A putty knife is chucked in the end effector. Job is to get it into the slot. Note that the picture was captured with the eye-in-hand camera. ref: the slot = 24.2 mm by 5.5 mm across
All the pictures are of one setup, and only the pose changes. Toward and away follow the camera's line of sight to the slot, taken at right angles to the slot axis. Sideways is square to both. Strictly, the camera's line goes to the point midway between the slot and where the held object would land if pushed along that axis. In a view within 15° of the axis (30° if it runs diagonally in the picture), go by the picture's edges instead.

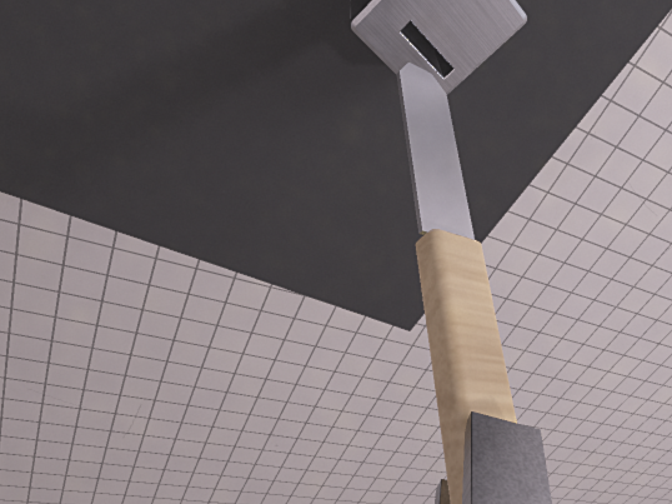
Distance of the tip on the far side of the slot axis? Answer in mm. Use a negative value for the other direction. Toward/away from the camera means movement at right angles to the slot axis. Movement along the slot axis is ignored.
+2
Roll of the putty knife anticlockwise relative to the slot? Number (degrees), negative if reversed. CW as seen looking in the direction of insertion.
+14
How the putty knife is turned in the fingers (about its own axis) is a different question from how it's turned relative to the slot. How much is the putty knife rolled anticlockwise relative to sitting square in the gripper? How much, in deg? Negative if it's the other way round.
-12
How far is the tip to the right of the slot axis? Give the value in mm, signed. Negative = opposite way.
-5
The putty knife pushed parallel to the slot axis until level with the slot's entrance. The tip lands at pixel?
(417,60)
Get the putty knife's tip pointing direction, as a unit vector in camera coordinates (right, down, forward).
[-0.17, -0.87, 0.46]
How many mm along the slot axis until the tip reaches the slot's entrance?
9 mm

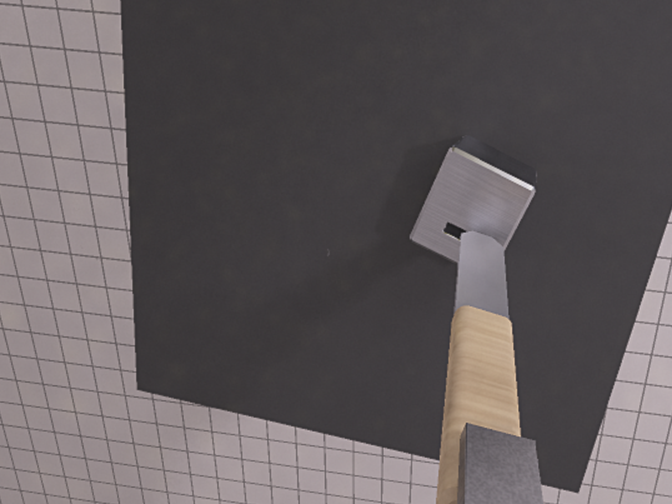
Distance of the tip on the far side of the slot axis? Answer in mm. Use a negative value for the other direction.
-5
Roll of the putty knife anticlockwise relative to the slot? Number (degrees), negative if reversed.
+5
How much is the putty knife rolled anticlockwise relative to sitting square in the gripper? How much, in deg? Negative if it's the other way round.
-1
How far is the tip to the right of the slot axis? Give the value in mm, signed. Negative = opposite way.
+6
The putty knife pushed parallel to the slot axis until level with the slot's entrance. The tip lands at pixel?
(482,234)
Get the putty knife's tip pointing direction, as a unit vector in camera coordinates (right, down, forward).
[0.00, -0.47, 0.88]
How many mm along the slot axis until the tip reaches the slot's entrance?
1 mm

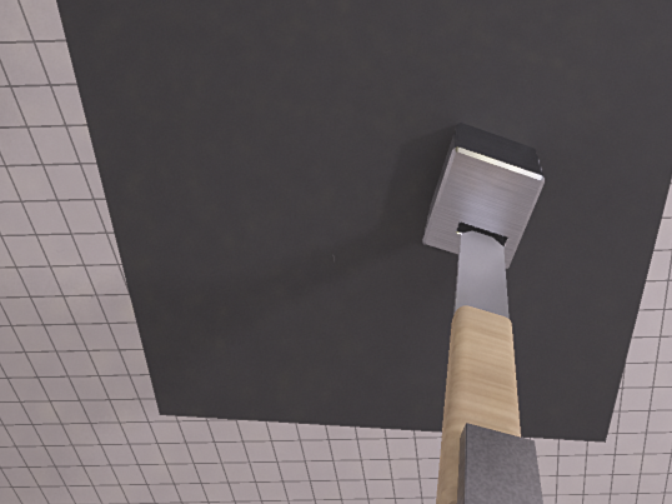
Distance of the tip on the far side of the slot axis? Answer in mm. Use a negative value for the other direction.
0
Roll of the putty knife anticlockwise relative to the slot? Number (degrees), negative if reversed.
0
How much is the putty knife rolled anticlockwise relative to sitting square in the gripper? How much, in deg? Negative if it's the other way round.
0
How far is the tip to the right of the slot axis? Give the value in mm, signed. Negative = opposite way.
0
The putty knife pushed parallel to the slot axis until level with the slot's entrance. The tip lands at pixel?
(482,234)
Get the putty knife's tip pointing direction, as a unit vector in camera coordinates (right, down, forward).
[0.00, -0.47, 0.88]
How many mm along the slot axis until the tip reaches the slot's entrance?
0 mm

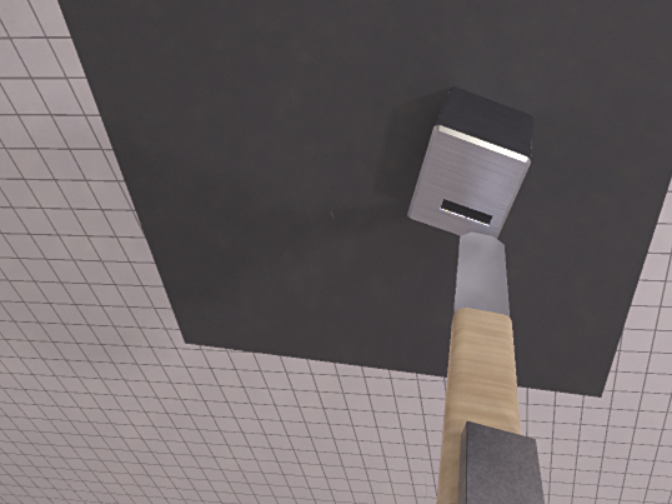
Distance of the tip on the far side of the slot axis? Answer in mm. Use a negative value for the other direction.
+10
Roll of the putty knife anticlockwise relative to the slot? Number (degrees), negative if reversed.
+7
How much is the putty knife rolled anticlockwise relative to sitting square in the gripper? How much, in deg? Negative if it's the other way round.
+7
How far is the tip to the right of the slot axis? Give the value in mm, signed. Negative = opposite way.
+9
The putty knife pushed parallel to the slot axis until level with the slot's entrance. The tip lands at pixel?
(482,233)
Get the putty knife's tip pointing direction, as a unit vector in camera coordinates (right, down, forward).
[0.00, -0.47, 0.88]
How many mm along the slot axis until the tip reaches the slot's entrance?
1 mm

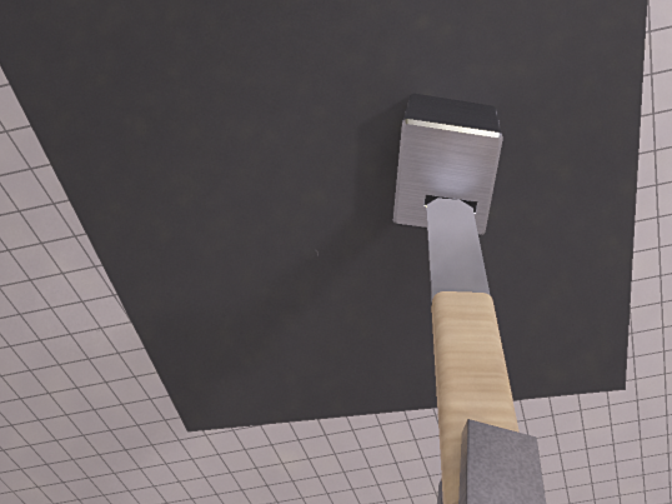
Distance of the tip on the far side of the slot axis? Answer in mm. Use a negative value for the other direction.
-4
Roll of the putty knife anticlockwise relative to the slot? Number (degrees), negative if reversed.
+2
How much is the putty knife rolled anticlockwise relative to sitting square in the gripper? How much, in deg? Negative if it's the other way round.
+12
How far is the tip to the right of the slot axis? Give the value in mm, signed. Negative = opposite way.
-1
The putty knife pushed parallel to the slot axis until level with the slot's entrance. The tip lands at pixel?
(448,196)
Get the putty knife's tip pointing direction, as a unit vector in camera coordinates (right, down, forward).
[-0.11, -0.58, 0.81]
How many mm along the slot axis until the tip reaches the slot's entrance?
3 mm

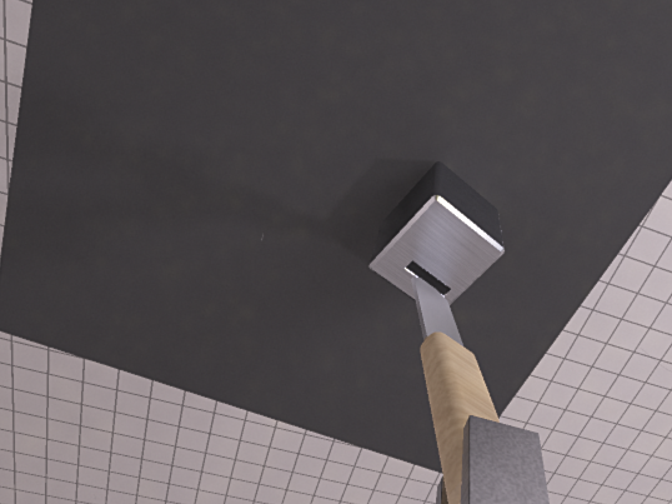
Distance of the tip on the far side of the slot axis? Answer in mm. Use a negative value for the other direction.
+3
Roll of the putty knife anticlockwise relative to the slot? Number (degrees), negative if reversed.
+1
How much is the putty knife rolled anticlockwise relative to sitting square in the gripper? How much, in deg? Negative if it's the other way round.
-23
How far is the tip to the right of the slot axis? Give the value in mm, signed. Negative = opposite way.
0
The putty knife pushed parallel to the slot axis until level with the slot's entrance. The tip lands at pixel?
(428,284)
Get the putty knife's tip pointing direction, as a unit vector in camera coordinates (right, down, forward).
[-0.19, -0.31, 0.93]
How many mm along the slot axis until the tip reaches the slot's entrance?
0 mm
